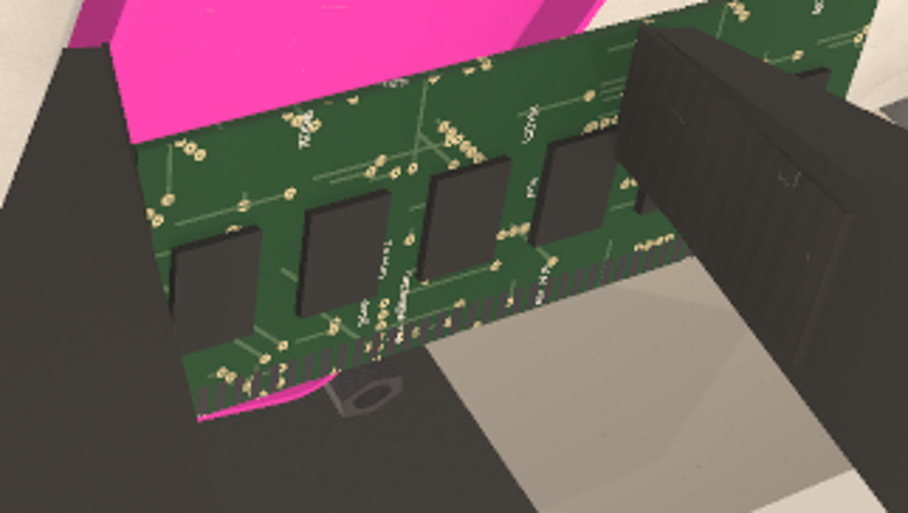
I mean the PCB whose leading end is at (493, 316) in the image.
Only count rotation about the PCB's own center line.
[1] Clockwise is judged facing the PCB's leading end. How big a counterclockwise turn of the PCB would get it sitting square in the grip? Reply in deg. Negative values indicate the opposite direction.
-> 21
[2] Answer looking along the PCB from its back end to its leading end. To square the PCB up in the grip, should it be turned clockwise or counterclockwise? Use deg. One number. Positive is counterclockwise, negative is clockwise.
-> -21
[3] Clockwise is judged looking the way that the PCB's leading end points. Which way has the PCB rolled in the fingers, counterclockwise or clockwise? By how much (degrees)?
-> Counterclockwise, 21°
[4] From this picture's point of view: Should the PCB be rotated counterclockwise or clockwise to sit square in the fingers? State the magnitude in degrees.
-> Clockwise, 21°
